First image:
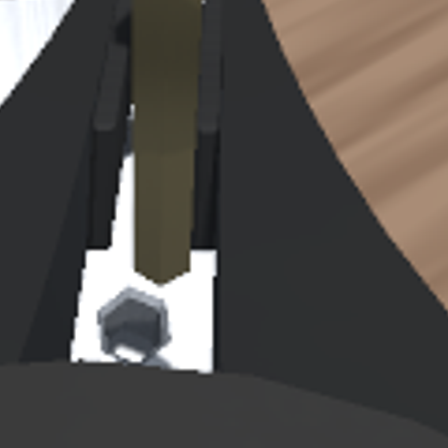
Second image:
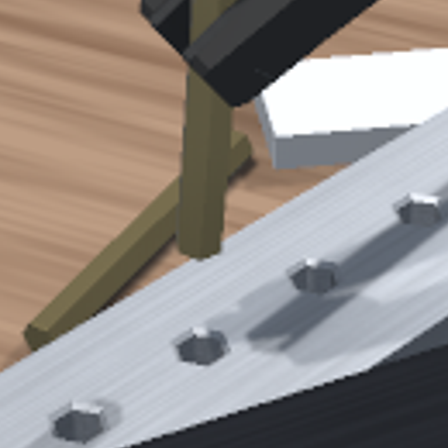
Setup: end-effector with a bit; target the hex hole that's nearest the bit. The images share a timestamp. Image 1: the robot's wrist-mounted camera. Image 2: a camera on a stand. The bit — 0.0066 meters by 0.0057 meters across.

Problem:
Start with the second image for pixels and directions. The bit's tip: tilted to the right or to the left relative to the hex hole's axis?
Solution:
Left

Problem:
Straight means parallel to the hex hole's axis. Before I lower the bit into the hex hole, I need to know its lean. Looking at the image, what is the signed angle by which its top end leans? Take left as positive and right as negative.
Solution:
-3.2°
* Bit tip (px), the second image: (198,246)
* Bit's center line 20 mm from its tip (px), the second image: (207,126)
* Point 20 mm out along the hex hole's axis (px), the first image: (155,228)
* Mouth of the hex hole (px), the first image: (134,326)

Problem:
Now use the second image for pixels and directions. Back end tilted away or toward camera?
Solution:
toward

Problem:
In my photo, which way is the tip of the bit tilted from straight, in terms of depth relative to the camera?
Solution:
Away from the camera
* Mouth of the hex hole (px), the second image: (200,346)
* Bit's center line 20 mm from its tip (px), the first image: (164,146)
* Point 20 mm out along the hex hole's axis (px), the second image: (200,226)

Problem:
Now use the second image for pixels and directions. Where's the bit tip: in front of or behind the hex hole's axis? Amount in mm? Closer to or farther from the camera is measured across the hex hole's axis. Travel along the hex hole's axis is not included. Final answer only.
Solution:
1.3 mm behind

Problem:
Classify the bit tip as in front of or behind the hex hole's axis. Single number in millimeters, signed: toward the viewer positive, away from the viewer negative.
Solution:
-1.3

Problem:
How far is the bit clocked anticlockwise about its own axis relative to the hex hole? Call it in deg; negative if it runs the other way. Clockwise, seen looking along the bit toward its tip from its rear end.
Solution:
-11.7

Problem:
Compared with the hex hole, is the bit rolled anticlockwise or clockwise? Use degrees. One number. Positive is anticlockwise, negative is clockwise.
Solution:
-11.7
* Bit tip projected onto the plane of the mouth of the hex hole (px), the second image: (198,340)
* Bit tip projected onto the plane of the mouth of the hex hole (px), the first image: (145,331)
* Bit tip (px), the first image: (162,256)
